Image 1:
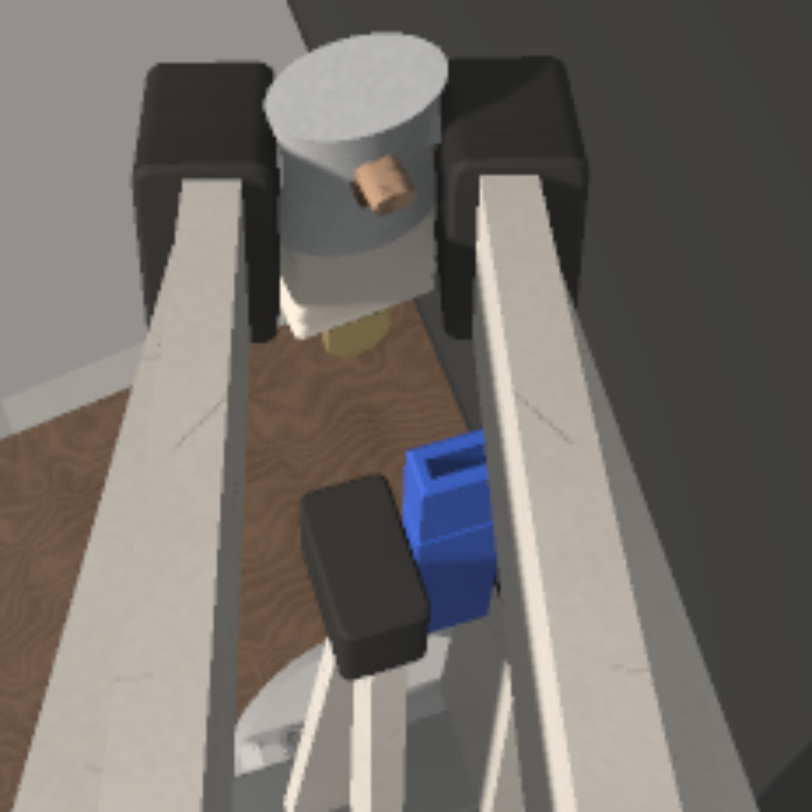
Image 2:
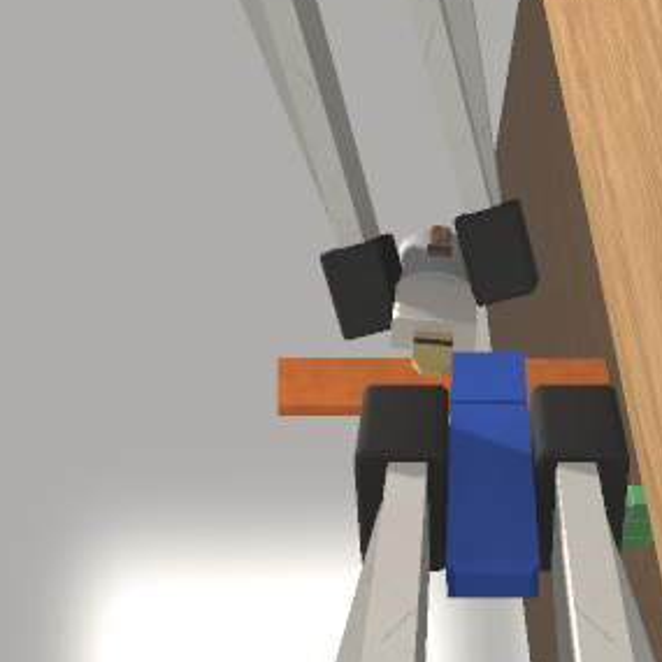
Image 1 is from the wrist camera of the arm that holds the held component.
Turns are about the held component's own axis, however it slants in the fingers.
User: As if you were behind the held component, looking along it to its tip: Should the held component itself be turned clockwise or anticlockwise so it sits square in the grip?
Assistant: Clockwise
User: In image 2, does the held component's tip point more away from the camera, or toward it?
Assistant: Toward
